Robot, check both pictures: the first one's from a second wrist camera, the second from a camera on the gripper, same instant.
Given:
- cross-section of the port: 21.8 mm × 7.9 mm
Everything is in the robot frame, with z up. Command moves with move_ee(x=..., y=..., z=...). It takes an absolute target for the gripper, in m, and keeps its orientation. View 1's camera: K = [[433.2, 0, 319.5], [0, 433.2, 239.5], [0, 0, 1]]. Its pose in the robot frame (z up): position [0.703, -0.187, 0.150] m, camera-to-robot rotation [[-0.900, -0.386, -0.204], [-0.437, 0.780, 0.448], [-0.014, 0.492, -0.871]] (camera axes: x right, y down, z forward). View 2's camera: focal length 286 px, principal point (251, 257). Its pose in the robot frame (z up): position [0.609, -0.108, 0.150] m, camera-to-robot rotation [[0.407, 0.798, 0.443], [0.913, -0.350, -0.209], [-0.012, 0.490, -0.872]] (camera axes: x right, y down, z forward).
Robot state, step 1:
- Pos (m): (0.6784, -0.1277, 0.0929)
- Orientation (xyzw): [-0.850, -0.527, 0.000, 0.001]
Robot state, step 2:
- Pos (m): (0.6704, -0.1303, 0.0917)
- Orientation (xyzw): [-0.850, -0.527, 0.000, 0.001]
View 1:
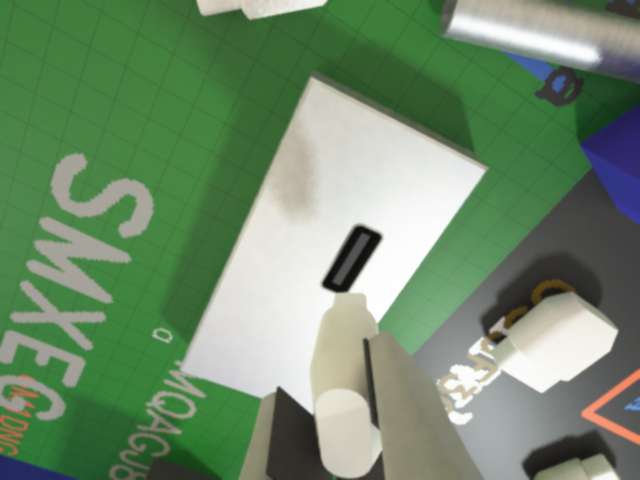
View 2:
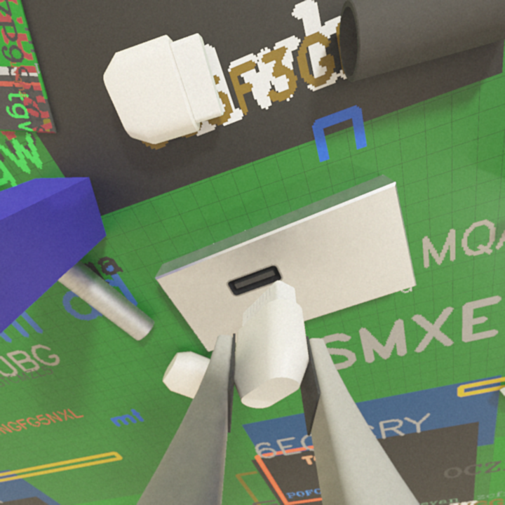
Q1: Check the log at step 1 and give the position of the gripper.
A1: (0.6784, -0.1277, 0.0929)
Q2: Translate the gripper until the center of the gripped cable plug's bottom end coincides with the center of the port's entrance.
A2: move_ee(x=0.6732, y=-0.1365, z=0.0712)
